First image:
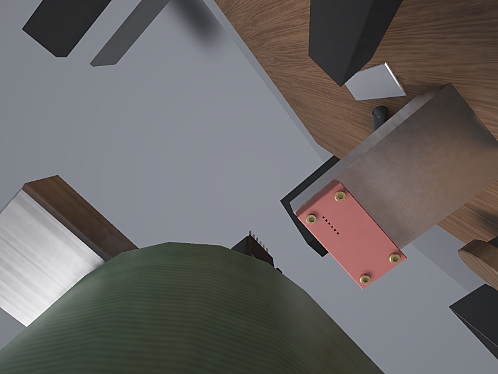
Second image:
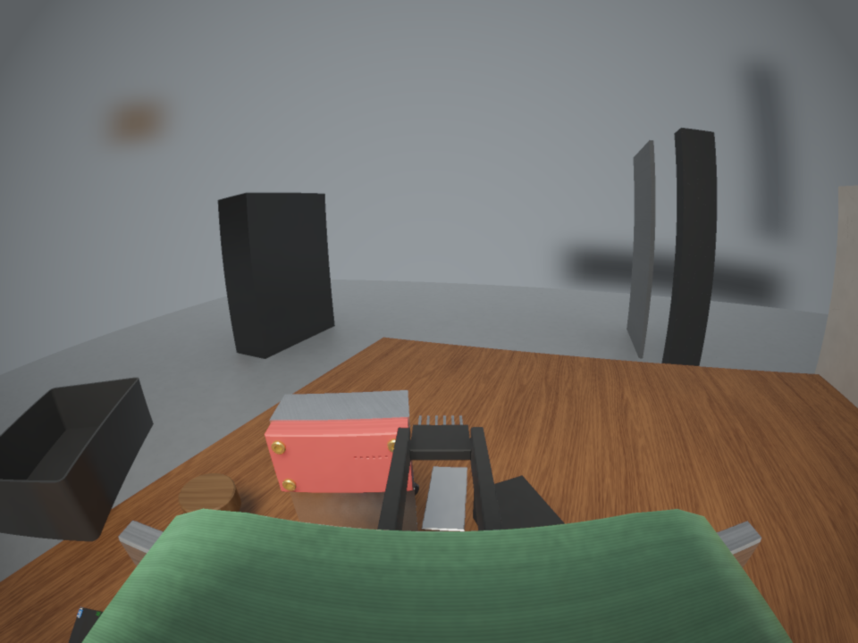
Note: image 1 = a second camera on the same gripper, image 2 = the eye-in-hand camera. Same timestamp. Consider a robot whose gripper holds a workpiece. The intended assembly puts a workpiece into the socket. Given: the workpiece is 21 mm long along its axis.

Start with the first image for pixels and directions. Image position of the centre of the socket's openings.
(330, 225)

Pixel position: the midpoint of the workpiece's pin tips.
(258, 240)

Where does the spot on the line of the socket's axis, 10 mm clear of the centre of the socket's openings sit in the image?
(336, 231)

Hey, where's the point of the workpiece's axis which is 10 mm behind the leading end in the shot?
(258, 251)

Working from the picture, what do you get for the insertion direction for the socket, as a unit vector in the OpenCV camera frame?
[0.09, -0.16, 0.98]

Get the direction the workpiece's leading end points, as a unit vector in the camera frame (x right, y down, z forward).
[0.03, -0.25, 0.97]

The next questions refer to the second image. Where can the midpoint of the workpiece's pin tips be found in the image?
(440, 416)

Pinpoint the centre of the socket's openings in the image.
(370, 457)

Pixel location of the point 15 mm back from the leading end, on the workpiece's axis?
(440, 443)

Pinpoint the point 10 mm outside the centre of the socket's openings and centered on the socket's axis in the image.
(369, 472)

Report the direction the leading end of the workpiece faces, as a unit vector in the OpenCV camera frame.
[0.03, -0.25, 0.97]

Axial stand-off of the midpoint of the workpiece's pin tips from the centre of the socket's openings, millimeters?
21.8 mm

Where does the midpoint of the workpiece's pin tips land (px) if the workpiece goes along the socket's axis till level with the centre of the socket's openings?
(434, 386)

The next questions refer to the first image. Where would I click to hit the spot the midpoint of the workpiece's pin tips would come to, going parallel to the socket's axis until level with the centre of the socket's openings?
(260, 225)

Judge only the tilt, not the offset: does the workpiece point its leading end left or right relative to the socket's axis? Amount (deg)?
1 degree left

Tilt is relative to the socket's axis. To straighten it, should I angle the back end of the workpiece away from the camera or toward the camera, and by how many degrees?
Toward the camera, 6 degrees

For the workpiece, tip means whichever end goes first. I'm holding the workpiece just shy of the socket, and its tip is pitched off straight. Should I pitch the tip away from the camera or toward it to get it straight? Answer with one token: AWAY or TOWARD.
AWAY

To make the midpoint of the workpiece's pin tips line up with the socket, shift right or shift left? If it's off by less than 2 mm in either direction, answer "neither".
Right

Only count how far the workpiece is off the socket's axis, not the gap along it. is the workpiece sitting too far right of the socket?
no

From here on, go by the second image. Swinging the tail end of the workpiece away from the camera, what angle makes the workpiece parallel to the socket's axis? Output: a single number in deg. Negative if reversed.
+1
